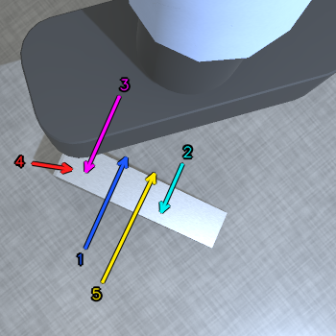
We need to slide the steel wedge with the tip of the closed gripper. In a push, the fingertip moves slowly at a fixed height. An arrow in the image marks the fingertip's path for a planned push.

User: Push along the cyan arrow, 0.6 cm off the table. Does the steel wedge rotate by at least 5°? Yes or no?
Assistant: Yes
